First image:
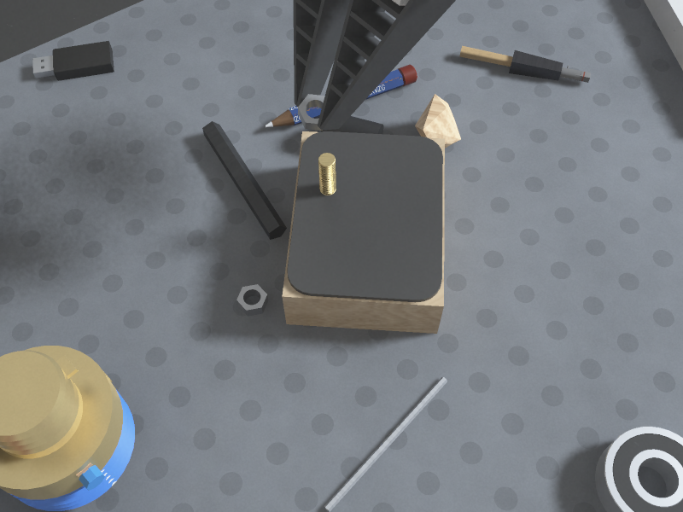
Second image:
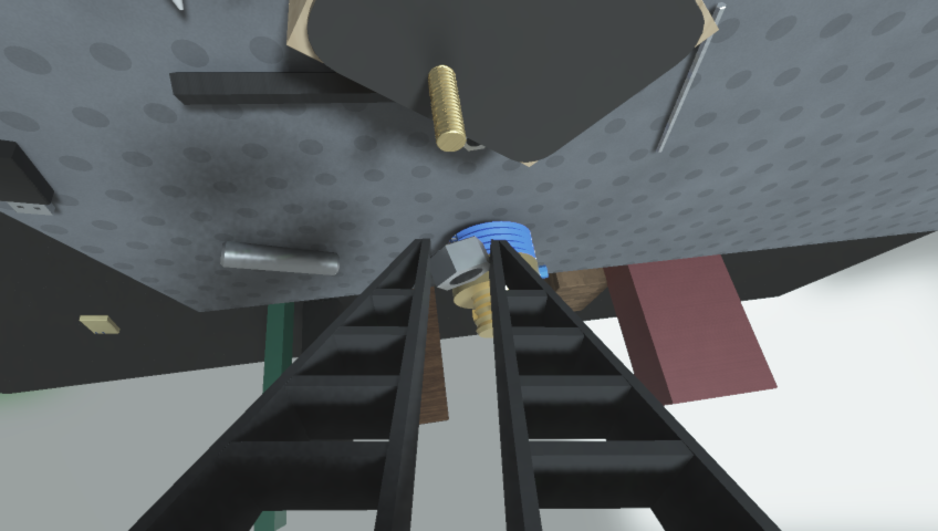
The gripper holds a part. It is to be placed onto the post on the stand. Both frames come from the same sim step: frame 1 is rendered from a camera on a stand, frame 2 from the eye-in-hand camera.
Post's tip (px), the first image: (326, 159)
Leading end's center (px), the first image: (315, 115)
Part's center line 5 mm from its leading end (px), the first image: (315, 110)
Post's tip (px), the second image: (451, 142)
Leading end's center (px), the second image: (454, 251)
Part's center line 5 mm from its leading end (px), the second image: (463, 269)
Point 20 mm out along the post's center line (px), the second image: (461, 208)
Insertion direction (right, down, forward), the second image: [-0.14, -0.91, 0.39]
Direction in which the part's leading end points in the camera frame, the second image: [-0.40, -0.88, 0.26]
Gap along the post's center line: 29.4 mm
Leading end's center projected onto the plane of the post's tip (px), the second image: (440, 151)
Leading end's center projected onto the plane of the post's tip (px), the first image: (317, 158)

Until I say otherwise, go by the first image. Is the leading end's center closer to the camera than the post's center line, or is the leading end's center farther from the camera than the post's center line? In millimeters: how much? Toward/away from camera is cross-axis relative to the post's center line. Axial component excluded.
Farther, 0.6 mm

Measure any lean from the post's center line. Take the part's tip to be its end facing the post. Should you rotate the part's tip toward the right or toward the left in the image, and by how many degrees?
Toward the right, 4°

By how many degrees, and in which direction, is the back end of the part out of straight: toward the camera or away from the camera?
16°, toward the camera

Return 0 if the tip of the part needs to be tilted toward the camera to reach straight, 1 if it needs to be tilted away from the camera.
0
